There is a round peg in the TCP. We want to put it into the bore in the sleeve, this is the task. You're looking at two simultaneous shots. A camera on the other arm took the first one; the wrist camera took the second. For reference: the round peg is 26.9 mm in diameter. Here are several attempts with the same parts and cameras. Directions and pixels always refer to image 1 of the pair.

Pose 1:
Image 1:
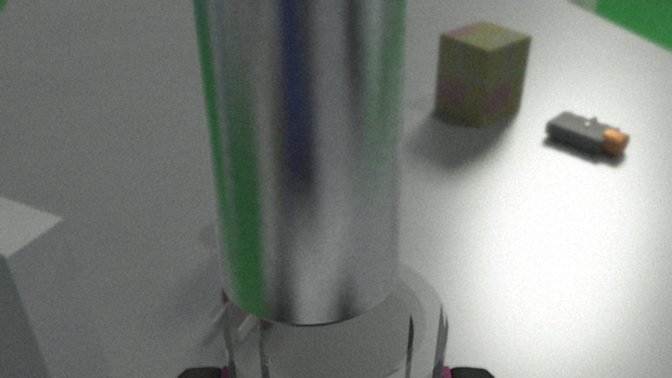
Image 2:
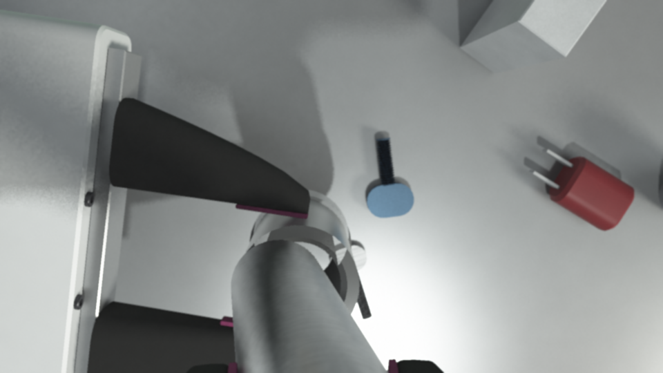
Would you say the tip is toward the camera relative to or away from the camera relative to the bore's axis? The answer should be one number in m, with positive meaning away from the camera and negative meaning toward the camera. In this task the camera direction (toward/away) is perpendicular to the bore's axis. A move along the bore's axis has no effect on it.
-0.0064
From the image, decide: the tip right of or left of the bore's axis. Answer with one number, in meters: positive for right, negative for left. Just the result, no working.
-0.0040
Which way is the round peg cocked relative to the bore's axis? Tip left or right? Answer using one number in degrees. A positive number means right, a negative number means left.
1
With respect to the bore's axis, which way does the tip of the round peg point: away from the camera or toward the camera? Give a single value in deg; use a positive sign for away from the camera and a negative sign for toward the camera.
-8
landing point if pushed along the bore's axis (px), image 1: (312, 344)
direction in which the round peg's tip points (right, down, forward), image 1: [0.01, 0.91, 0.42]

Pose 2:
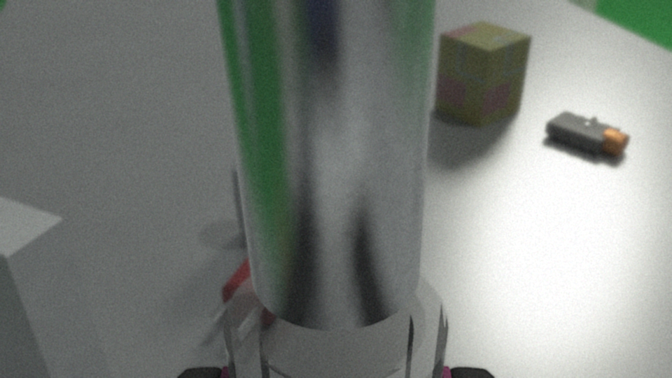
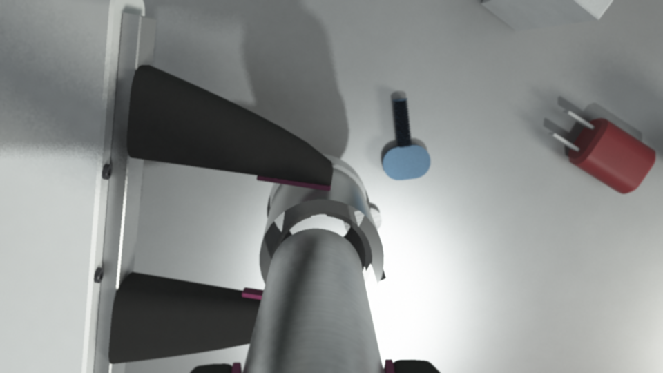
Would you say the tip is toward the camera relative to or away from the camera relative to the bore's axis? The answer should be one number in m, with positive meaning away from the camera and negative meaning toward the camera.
-0.0020
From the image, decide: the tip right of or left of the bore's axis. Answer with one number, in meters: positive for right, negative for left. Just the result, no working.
0.0000
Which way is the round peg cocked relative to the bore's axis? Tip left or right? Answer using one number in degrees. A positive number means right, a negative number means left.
1
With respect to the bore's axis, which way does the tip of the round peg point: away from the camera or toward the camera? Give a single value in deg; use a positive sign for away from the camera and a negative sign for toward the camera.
1
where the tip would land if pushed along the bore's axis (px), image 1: (336, 324)
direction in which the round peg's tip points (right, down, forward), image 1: [0.03, 0.83, 0.56]

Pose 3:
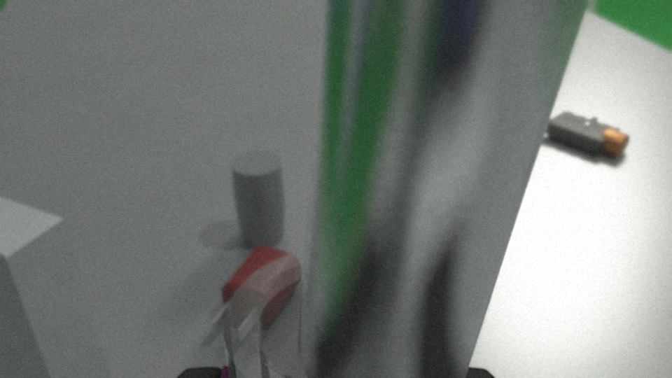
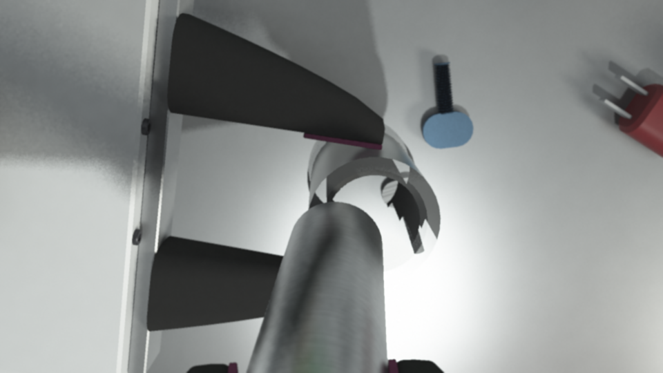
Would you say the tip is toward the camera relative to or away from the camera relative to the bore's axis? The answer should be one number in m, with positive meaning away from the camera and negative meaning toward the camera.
-0.0097
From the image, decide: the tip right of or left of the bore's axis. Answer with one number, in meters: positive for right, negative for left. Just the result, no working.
0.0077
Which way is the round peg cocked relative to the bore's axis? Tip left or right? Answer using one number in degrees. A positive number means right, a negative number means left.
-5
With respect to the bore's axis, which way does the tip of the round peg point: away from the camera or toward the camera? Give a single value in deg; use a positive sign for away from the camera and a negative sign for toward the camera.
3
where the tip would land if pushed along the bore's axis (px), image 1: (380, 360)
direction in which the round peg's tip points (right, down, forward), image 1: [-0.09, 0.80, 0.59]
